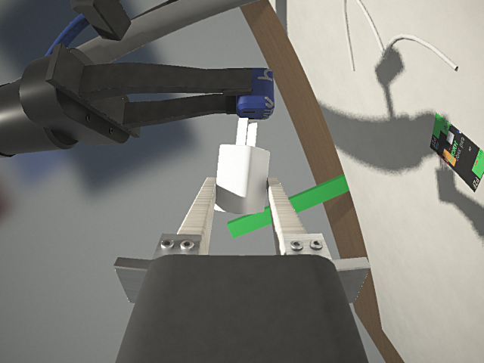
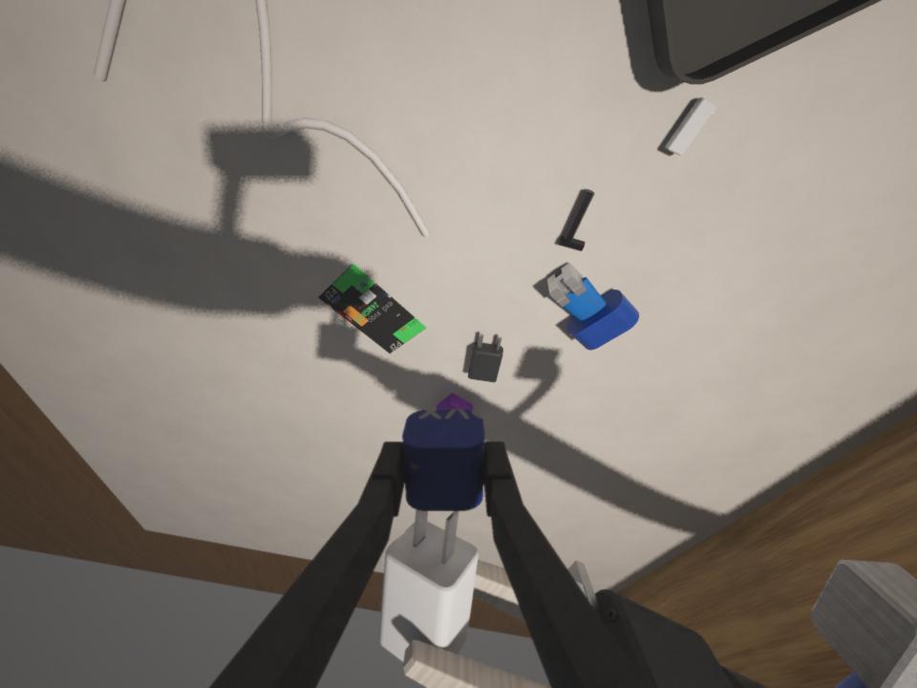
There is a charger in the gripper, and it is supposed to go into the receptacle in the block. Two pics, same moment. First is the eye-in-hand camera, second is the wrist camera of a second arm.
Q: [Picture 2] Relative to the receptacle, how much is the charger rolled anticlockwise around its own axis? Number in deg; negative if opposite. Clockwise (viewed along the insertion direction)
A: 30

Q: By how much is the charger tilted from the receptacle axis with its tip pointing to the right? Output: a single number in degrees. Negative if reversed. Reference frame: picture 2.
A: 6

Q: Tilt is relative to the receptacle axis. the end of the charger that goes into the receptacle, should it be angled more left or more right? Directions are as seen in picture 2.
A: left

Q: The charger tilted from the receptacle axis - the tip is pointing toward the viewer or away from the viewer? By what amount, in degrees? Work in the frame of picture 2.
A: away, 5 deg

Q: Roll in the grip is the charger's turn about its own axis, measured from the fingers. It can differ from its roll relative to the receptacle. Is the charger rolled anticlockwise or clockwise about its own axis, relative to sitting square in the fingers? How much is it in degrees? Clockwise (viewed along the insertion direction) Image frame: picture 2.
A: anticlockwise, 31 deg

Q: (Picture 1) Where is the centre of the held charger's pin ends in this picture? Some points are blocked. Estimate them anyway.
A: (248, 120)

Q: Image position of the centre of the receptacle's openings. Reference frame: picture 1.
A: (248, 115)

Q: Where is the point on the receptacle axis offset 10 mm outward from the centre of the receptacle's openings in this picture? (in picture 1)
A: (248, 129)

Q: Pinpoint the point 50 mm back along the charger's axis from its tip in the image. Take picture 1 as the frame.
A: (241, 196)

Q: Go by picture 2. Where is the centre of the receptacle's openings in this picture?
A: (437, 499)

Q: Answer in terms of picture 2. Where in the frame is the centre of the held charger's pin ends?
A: (437, 506)

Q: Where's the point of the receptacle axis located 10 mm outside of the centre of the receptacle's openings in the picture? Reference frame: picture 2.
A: (438, 521)

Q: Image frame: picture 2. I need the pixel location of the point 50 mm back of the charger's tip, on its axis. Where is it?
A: (425, 618)

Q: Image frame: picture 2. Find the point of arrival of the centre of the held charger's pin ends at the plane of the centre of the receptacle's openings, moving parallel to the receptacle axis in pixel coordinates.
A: (437, 499)

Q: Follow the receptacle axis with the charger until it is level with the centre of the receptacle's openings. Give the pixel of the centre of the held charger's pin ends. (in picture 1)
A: (248, 115)
